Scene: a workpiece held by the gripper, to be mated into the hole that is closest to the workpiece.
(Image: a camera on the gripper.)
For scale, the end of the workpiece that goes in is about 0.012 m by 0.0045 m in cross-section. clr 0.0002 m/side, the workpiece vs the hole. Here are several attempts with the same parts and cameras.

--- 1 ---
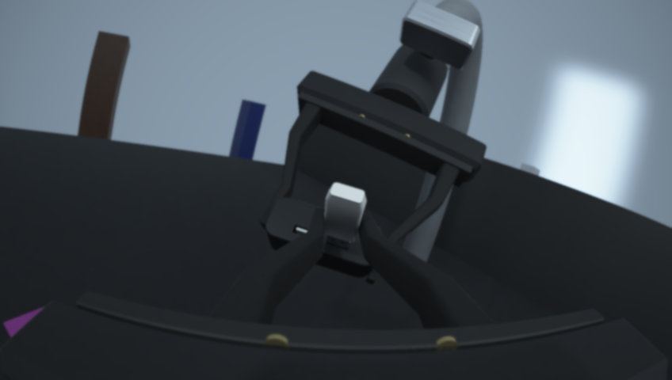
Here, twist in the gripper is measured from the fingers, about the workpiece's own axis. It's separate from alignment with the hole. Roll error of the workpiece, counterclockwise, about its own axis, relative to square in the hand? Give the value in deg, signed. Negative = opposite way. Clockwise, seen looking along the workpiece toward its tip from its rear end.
-15.8
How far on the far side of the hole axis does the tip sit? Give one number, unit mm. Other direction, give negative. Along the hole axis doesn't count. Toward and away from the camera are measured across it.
0.0
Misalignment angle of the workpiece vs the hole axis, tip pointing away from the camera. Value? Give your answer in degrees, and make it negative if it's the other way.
0.3
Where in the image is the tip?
[338, 241]
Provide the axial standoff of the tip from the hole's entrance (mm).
1.5

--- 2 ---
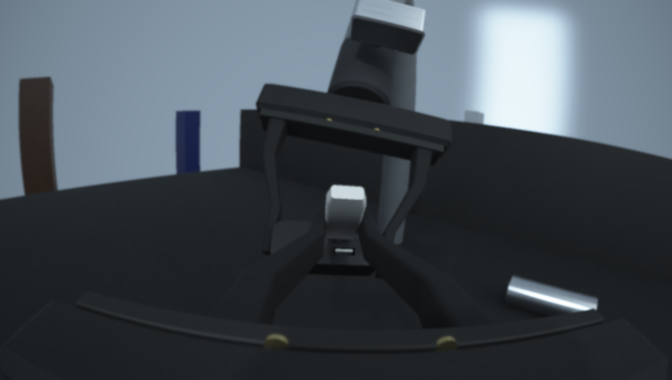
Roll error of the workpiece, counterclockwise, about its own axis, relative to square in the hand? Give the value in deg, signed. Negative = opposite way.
0.0
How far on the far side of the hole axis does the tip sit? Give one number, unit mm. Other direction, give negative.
1.0
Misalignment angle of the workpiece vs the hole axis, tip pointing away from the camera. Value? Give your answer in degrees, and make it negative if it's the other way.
-2.2
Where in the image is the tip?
[338, 241]
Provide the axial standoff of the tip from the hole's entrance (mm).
10.1

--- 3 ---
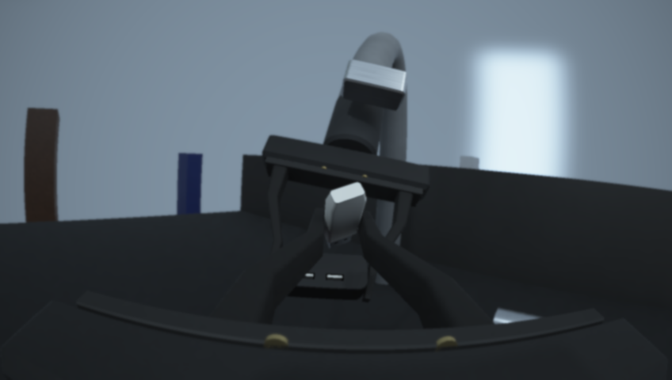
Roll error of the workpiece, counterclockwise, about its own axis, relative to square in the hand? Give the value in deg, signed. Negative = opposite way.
25.2
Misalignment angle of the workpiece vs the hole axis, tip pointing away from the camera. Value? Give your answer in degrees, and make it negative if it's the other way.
6.1
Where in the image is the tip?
[338, 241]
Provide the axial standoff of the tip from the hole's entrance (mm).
49.1

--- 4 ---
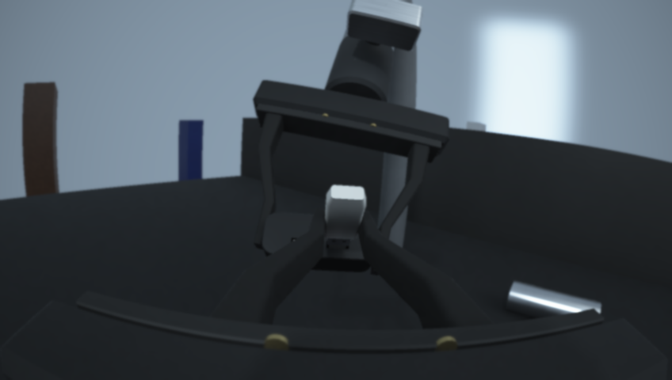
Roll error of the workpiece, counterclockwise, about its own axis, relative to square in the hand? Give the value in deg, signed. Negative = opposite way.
0.0
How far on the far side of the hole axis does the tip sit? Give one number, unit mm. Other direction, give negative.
0.0
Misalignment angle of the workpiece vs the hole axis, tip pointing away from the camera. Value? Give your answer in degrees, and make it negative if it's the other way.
0.0
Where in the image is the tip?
[338, 241]
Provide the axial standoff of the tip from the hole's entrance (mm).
4.0

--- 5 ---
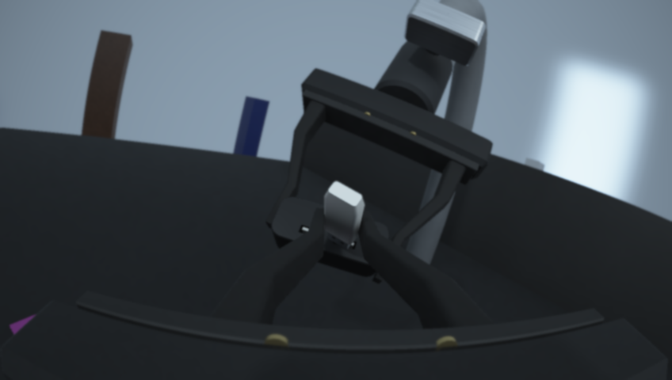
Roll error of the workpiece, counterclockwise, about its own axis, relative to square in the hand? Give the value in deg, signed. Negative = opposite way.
-31.0
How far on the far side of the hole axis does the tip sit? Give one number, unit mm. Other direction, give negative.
0.2
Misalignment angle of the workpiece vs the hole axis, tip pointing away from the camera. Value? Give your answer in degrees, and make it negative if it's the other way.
0.7
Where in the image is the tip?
[339, 241]
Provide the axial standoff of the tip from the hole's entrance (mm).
0.2

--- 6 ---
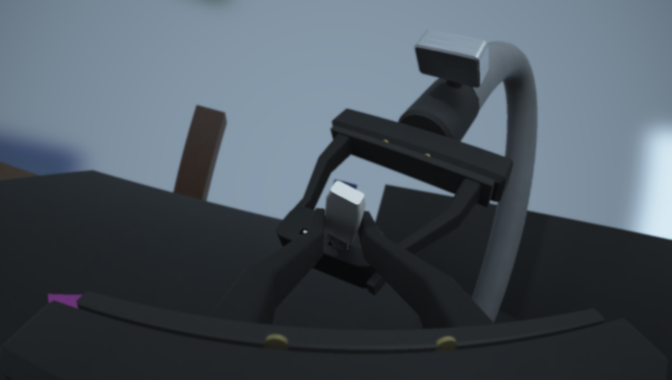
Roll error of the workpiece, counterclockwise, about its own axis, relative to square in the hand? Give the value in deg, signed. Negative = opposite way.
-27.8
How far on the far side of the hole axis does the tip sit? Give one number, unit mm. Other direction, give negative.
0.1
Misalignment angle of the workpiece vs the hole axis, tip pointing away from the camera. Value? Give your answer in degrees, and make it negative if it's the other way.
18.3
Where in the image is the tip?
[338, 241]
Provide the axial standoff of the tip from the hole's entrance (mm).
2.5
